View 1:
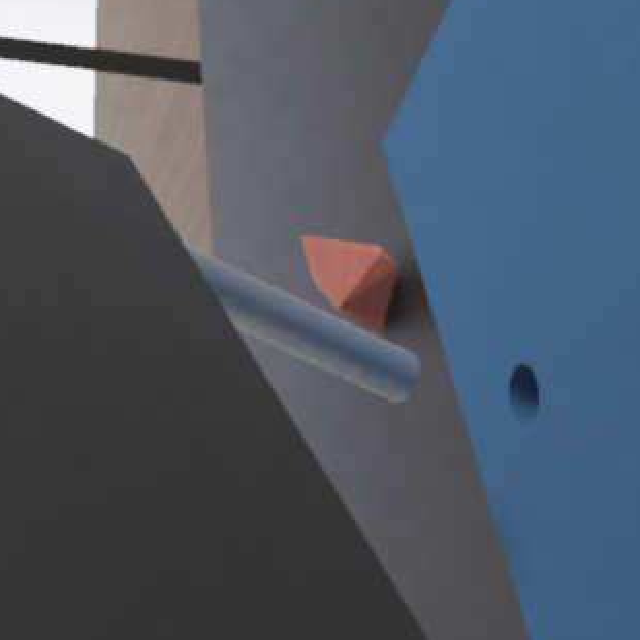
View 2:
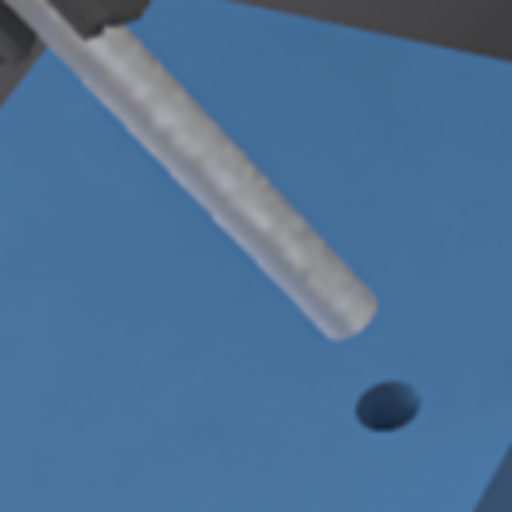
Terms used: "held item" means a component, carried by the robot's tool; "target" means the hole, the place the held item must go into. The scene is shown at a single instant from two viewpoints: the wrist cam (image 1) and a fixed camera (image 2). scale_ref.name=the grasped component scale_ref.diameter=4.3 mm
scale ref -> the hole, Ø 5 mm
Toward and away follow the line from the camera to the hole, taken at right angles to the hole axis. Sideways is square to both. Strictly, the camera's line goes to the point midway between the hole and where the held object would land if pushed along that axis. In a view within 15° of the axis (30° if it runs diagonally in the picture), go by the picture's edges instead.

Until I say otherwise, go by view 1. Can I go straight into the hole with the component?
Not yet. Swing the component's rear end 16° down in the image and 13° away from the camera, pivoting on its tip. Then push it straight in.
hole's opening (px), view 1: [523, 394]
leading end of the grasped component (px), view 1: [402, 376]
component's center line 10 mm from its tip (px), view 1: [304, 330]
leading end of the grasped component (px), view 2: [350, 315]
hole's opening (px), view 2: [388, 406]
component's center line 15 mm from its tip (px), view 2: [221, 178]
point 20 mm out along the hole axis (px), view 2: [320, 224]
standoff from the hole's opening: 10.7 mm
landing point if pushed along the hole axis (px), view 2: [385, 408]
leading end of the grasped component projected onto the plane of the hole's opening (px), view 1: [523, 390]

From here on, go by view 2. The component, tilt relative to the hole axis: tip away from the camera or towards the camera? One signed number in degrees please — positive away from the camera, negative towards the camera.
-10

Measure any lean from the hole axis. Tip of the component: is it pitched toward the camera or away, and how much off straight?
Toward, 10°

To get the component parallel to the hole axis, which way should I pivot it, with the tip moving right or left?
left

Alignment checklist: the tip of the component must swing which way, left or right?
left
